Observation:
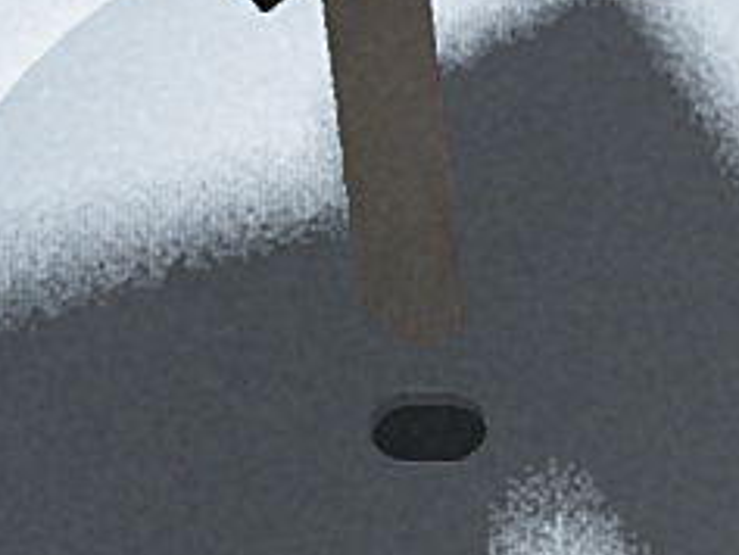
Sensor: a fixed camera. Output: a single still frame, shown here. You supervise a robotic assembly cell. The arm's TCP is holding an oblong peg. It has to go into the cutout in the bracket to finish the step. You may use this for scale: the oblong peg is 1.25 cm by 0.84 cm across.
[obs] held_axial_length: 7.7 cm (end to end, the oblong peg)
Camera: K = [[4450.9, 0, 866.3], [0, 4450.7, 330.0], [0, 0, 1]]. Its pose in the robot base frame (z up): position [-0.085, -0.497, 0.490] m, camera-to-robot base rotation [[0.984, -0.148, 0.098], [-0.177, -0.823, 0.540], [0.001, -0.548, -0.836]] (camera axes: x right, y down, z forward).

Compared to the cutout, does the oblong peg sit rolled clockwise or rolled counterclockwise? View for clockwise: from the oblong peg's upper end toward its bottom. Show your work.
Across its bottom, its midline runs from [386, 333] to [439, 290]
Matched to the cutout, that would run from [408, 339] to [417, 284]
So it's rolled about 37° clockwise
So: clockwise
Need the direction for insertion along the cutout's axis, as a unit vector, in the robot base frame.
[0.00, 0.00, -1.00]
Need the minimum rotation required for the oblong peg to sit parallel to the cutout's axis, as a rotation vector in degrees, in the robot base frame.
[10, -1, 0]
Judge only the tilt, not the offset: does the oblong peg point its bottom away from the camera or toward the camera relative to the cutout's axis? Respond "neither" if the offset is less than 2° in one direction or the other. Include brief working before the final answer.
Bottom at [413, 311]
30 mm back along its center line: [390, 116]
If it were straight, that would be at [388, 153]
The difference has a component of 38.8 px away from the camera
At about 7.71 px/mm, that's 38.8 / 7.71 = 5.0 mm
Its upper end leans asin(5.0 / 30) = 10° that way, so its bottom points toward the camera
So: toward
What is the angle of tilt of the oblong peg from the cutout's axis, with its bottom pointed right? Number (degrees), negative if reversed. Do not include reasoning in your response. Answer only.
-1
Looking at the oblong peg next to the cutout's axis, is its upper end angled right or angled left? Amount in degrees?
right, 1°
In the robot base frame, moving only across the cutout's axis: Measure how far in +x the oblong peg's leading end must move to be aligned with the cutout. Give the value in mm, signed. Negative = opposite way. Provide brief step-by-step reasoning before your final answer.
Move right ≈ -0.2 mm, along [1.00, 0.00, 0.00]
Move away from the camera ≈ -0.3 mm, along [0.00, 1.00, 0.00]
x: -0.2 × 1.0 + -0.3 × 0.0 = -0.2 mm
So: -0.2
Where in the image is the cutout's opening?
[428, 424]
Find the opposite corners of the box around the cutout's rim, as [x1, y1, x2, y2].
[369, 389, 486, 459]
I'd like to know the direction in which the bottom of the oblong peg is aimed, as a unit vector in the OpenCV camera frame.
[0.01, 0.68, 0.73]
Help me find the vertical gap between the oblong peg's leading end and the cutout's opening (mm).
22.9 mm
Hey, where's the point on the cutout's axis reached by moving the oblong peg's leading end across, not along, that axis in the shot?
[411, 314]
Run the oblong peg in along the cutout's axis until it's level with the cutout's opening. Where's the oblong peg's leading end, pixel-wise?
[429, 421]
